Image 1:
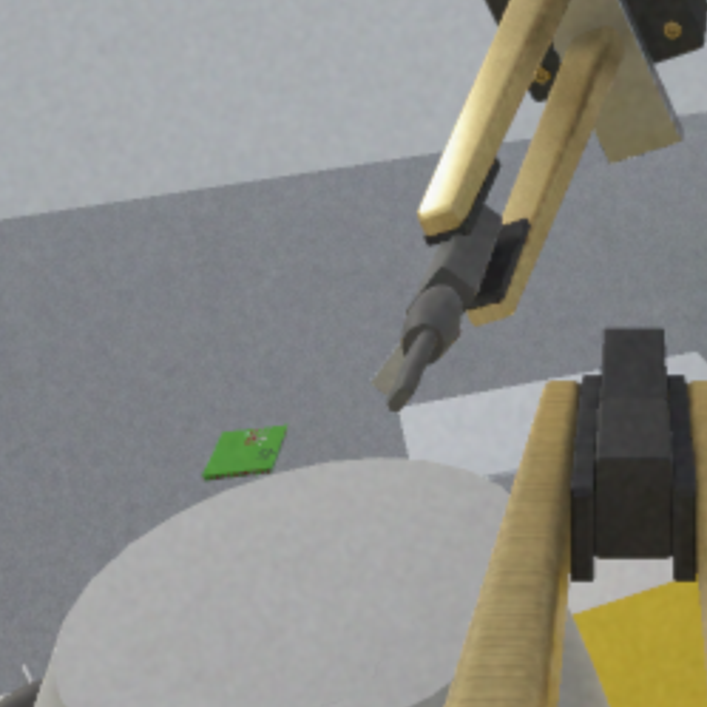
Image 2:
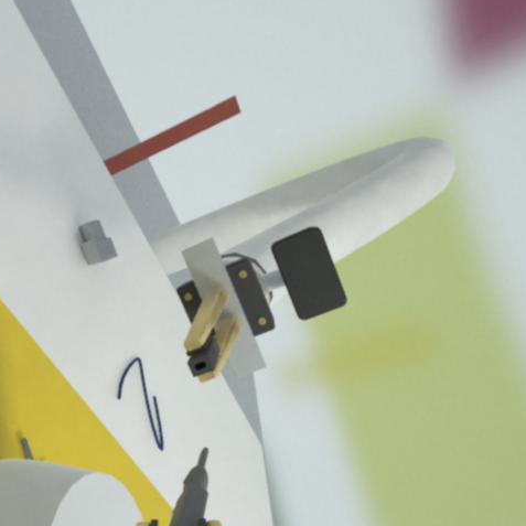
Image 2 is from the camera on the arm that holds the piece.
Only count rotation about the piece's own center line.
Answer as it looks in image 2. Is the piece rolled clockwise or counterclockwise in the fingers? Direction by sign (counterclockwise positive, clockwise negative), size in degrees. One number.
-29.6
